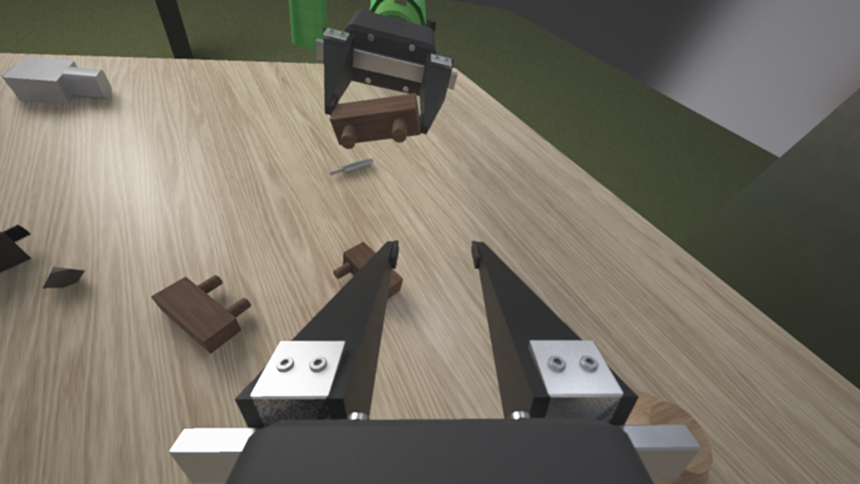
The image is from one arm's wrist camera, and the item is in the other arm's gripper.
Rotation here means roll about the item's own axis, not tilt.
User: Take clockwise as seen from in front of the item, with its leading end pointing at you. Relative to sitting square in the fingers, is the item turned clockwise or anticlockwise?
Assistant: Anticlockwise

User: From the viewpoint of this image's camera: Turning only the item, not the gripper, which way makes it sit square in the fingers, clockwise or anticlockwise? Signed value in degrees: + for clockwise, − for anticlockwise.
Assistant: 20

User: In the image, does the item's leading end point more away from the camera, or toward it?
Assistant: Toward
